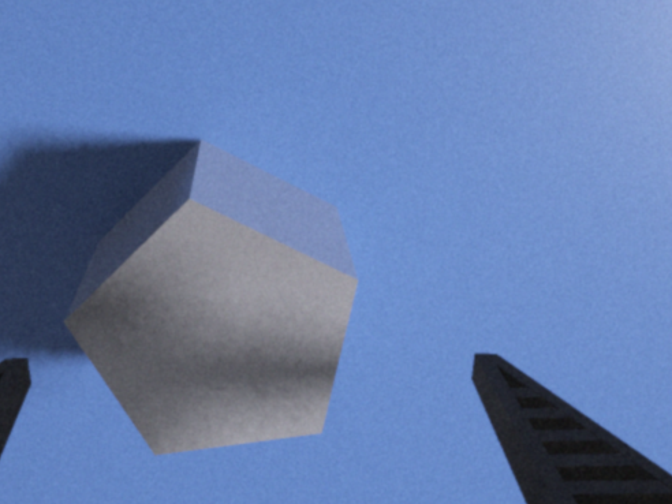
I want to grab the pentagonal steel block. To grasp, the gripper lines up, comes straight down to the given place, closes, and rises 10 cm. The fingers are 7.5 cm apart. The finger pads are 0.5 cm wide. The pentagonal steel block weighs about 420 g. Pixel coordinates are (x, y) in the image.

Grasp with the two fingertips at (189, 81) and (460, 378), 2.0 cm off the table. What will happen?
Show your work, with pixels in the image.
Way in: clear.
The fingers overlap it by 1.6 cm from their tips.
They only catch its edge, so the first finger pushes it aside.
Answer: A finger catches its edge, and pushes it aside.
